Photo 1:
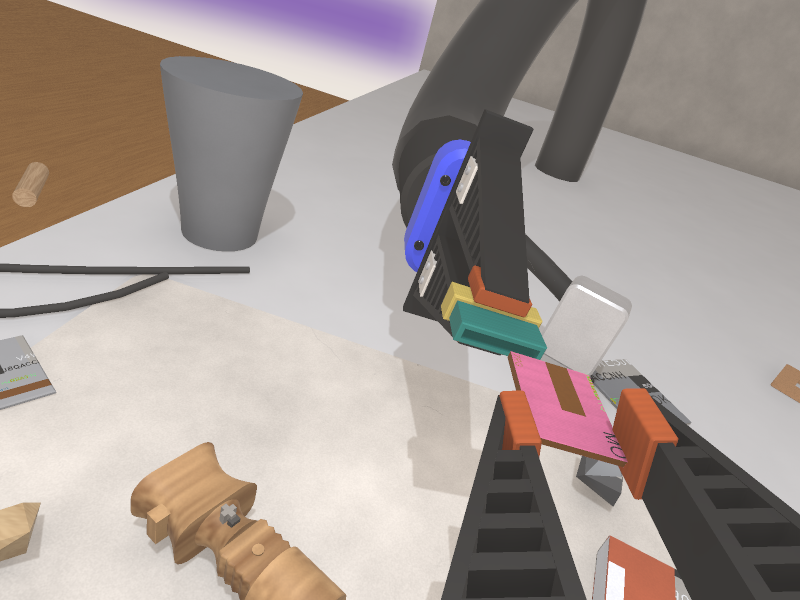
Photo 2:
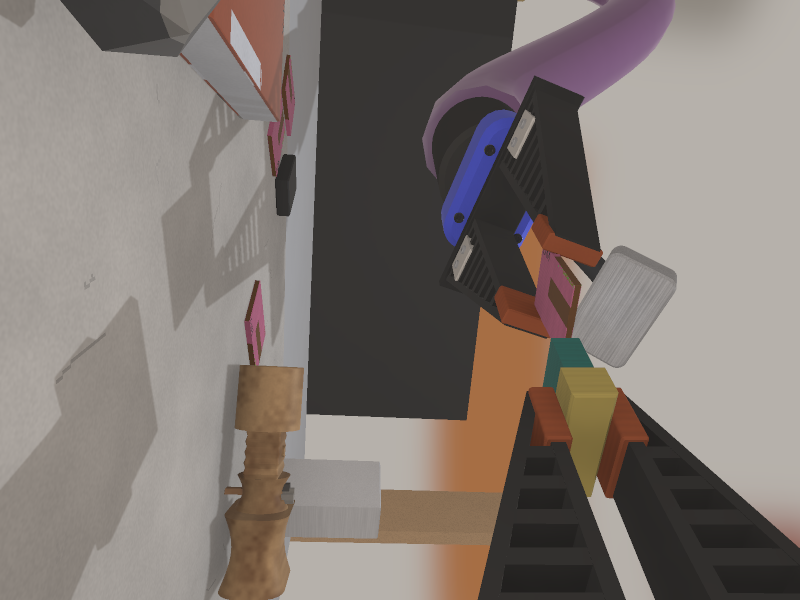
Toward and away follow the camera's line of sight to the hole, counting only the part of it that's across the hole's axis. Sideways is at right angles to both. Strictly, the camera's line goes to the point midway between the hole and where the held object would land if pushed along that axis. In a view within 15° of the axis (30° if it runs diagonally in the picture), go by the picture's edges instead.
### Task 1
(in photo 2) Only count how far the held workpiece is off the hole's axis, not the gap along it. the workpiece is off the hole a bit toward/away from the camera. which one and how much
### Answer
toward, 3.2 mm

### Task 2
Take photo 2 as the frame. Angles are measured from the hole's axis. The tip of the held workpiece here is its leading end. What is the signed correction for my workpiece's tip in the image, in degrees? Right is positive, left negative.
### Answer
-2°

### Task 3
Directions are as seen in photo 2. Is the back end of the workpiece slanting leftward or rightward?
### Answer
It slants leftward.

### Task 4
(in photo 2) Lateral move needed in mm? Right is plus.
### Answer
-10.2 mm

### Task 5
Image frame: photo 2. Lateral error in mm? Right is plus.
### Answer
10.2 mm
